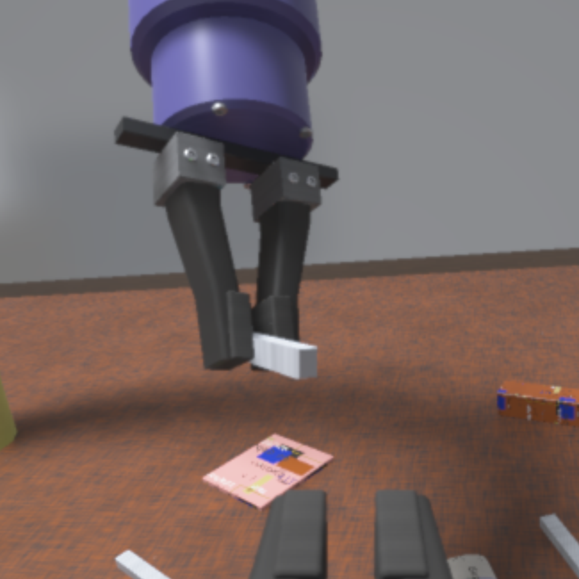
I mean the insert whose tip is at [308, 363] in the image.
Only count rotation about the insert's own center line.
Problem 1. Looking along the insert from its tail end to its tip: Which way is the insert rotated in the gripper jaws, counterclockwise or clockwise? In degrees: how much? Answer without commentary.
6° clockwise
